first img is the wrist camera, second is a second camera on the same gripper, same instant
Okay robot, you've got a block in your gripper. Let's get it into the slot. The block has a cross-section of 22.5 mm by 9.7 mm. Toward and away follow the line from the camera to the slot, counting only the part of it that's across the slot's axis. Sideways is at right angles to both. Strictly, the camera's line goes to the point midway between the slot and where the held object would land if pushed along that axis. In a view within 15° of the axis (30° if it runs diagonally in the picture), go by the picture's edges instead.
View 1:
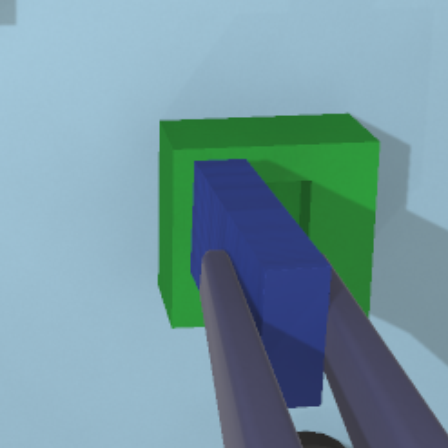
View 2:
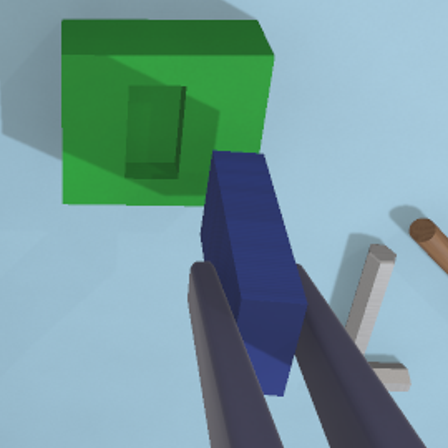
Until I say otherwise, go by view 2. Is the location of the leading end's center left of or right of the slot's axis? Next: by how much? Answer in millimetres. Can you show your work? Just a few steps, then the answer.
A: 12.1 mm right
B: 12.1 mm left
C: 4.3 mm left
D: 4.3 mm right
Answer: Leading end at (230, 195), slot at (154, 134)
Gap along the axis ≈ 6.9 mm
Pushed straight in, it lands at (223, 170)
Its miss has a component of 59.3 px right
Scale that way ≈ 4.92 px/mm
Offset = 59.3 / 4.92 = 12.1 mm
So: A
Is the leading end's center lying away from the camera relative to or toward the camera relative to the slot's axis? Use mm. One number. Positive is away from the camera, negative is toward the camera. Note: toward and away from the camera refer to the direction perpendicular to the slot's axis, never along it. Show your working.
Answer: View 2: leading end at (230, 195), slot at (154, 134)
View 1: leading end at (217, 215), slot at (281, 237)
Let g be the gap along the axis, d the offset away from view 2's camera, and s the offset to the right in view 2
s ≈ 12.0 mm
In view 2 it looks 13.7 mm out along the axis: 0.65 g + 0.76 d - 0.05 s = 13.7
In view 1 it looks -8.4 mm out along the axis: 0.61 g - 0.76 d - 0.23 s = -8.4
Solving: g = 6.9 mm, d = 12.9 mm
So: 12.9
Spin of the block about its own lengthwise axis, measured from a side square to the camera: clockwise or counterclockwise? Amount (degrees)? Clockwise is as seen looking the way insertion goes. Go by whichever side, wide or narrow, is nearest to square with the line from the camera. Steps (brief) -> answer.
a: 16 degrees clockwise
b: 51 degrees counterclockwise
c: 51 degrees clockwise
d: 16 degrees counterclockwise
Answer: Across its leading end, its midline runs from (206, 193) to (255, 197)
Square to the camera, that would run from (206, 198) to (255, 192)
So it's rolled about 16° clockwise
So: a
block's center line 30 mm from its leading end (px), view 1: (286, 326)
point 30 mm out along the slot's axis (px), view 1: (350, 346)
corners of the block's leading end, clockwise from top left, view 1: (194, 160), (245, 158), (240, 269), (190, 272)
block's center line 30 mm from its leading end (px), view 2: (260, 334)
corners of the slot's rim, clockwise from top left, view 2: (128, 85), (186, 85), (178, 179), (124, 178)
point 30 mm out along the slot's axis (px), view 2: (175, 255)
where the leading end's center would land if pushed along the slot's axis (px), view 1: (207, 196)
